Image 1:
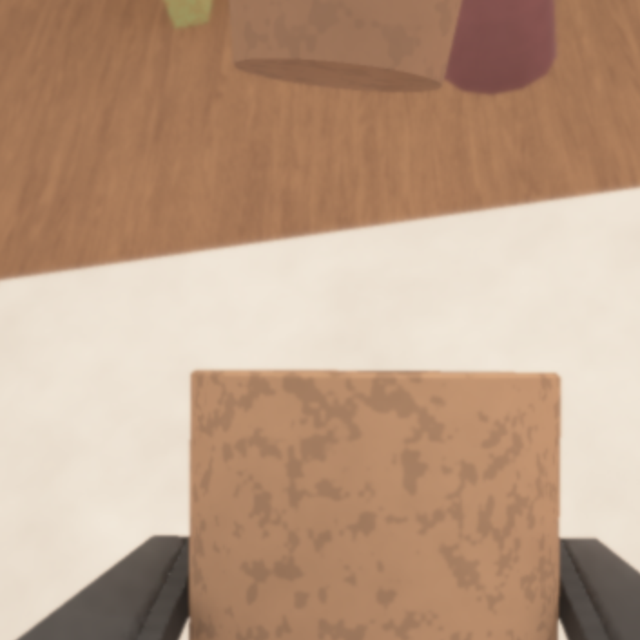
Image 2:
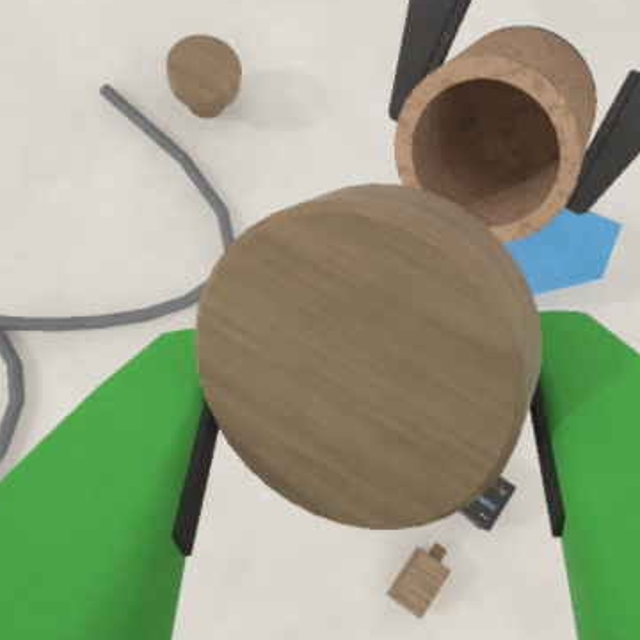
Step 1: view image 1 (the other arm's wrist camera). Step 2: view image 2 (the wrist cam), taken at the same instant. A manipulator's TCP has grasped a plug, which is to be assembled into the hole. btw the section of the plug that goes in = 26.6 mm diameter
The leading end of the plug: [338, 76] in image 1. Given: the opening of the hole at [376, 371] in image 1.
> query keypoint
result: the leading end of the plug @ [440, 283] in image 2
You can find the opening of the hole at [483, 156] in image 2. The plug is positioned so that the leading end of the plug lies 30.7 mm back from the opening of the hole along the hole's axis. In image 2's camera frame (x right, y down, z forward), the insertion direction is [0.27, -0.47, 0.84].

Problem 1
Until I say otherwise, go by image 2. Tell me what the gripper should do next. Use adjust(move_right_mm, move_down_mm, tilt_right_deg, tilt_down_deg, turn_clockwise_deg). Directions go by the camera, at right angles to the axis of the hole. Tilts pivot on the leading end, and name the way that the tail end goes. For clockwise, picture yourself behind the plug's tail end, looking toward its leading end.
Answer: adjust(-0.1, -10.6, 0, 11, 0)
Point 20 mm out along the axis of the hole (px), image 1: [378, 160]
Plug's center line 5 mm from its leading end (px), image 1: [342, 26]
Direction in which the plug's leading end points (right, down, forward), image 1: [-0.09, 0.98, 0.18]
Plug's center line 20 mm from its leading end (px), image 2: [399, 325]
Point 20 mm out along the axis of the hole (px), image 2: [457, 193]
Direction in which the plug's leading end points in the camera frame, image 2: [0.28, -0.30, 0.91]
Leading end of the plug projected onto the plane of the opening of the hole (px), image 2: [482, 211]
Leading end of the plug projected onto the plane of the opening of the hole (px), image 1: [336, 370]
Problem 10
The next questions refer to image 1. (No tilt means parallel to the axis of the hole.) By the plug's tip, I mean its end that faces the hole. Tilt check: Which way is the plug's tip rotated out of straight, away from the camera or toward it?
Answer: The tip is rotated 10° away from the camera.
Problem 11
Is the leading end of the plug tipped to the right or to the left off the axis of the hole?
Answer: Left
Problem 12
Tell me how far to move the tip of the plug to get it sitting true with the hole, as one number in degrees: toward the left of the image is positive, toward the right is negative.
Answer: -4°
